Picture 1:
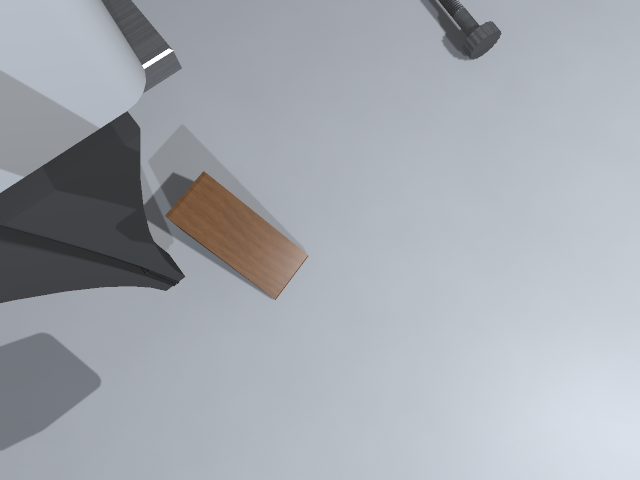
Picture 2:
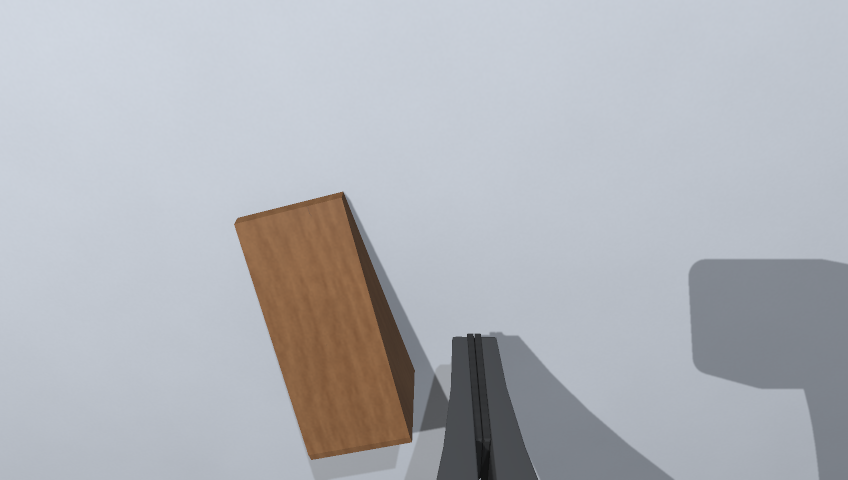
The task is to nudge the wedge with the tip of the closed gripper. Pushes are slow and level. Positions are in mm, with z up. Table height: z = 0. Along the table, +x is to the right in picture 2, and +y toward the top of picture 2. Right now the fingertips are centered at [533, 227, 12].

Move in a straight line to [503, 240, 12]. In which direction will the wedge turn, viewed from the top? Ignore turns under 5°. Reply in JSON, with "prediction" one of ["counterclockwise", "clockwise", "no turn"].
{"prediction": "counterclockwise"}

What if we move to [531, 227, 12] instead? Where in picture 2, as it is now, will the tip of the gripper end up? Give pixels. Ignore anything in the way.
[466, 353]
